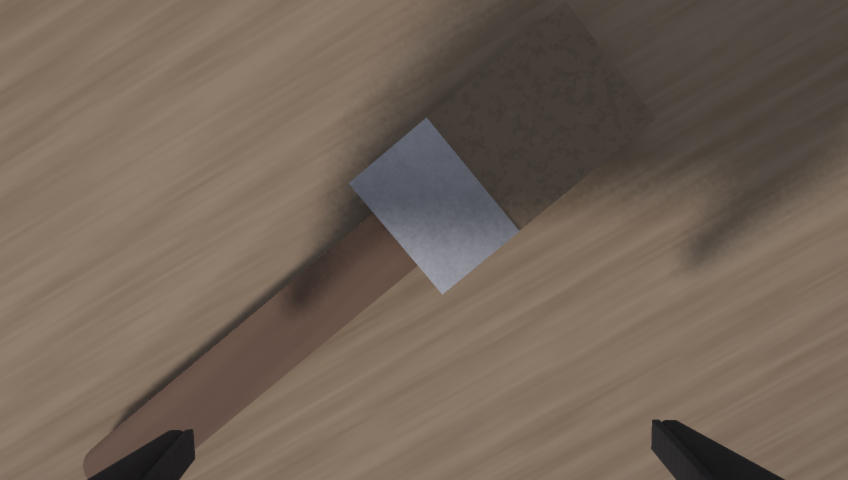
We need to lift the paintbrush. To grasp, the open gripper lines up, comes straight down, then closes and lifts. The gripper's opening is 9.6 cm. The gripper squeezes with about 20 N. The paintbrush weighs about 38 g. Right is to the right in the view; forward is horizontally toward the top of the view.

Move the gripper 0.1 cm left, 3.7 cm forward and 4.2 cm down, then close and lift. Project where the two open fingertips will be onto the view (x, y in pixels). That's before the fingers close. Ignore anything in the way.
(239, 244) and (595, 237)

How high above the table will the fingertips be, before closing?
0.7 cm

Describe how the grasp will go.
It's held firmly, and lifts cleanly.
